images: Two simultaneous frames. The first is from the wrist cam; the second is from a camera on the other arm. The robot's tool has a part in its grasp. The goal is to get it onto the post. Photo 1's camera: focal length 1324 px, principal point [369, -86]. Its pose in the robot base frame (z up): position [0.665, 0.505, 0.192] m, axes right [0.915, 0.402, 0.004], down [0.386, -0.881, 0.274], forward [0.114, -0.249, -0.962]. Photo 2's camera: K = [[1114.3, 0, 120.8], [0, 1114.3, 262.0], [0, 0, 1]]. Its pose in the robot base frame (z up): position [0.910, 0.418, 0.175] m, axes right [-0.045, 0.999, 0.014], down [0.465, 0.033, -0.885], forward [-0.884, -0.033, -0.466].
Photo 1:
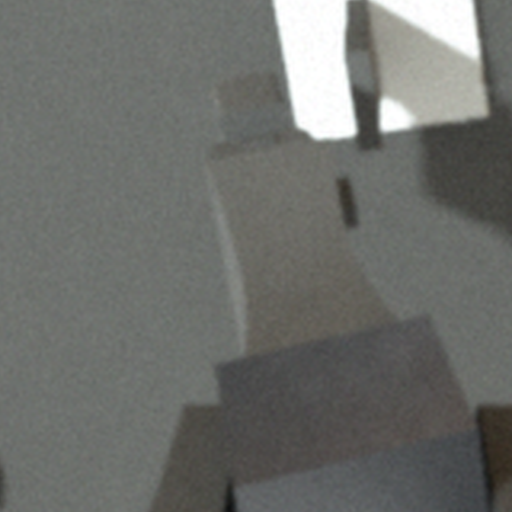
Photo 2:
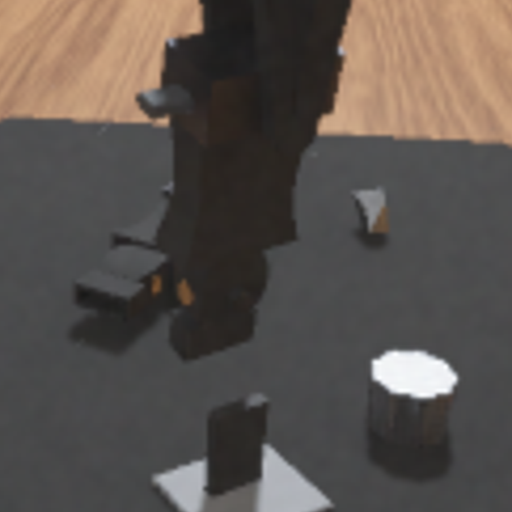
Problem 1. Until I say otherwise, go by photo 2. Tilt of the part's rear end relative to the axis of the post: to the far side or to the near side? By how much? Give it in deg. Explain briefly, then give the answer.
If it were straight, the part would be seen about 58° from end-on
It's seen about 47° from end-on
Its rear end leans 58 - 47 = 11° to the near side, so its leading end points to the far side
Answer: Near side, 11 degrees
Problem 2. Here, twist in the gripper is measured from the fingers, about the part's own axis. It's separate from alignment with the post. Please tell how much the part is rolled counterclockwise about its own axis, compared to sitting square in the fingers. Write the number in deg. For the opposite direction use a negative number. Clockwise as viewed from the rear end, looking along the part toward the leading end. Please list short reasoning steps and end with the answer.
Across its leading end, its midline runs from [175, 353] to [243, 330]
Square in the fingers, that would run from [173, 349] to [246, 333]
So it's rolled about 8° counterclockwise
Answer: 8
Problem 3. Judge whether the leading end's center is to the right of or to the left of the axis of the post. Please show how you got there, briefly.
Leading end at [210, 341], post at [238, 405]
Gap along the axis ≈ 9.5 mm
Pushed straight on, it lands at [208, 375]
Its miss has a component of 32.8 px left
Scale that way ≈ 4.23 px/mm
Offset = 32.8 / 4.23 = 7.8 mm
Answer: Left
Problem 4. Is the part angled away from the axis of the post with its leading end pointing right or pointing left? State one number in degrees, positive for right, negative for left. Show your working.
Leading end at [210, 341]
50 mm back along its center line: [236, 168]
If it were straight, that would be at [221, 146]
The difference has a component of 16.7 px right
At about 4.69 px/mm, that's 16.7 / 4.69 = 3.6 mm
Its rear end leans asin(3.6 / 50) = 4° that way, so its leading end points left
Answer: -4
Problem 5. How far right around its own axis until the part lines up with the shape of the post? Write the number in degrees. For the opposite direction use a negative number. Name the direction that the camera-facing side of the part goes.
1
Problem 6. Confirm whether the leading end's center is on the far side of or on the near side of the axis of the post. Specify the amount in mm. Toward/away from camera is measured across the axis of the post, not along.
Far side, 11.8 mm
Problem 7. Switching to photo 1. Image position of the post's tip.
[362, 102]
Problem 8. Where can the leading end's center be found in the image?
[253, 141]
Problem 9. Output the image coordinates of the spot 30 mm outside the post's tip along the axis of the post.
[362, 209]
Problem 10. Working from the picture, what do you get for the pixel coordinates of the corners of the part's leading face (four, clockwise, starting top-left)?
[210, 81], [273, 68], [295, 199], [234, 213]
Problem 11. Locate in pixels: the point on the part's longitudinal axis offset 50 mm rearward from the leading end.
[318, 382]
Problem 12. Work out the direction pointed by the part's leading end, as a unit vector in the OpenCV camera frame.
[-0.20, -0.29, 0.93]
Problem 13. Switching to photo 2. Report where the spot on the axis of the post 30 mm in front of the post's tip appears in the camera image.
[247, 293]
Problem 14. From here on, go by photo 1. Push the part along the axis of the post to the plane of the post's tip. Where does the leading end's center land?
[259, 111]
